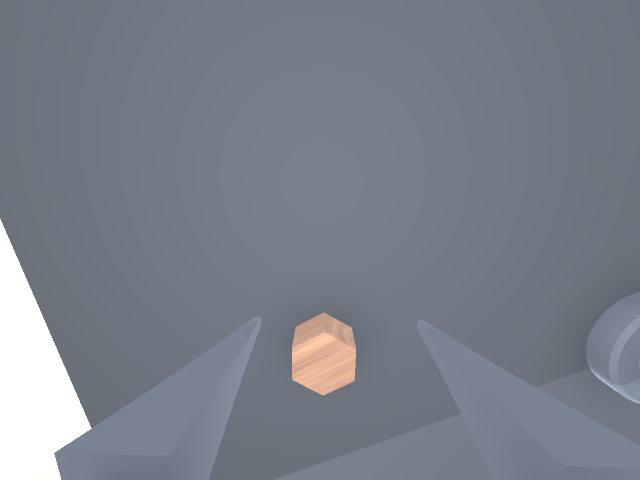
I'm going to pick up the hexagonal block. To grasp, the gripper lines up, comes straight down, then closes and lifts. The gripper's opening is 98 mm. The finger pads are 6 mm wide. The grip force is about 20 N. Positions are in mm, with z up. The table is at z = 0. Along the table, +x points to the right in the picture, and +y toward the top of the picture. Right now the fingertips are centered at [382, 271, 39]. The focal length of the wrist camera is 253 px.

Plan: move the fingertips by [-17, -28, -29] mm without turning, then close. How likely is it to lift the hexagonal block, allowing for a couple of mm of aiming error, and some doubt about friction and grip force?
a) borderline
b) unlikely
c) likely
a

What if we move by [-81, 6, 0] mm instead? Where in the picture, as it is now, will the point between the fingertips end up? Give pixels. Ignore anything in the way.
[210, 312]

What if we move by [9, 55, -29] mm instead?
[350, 227]
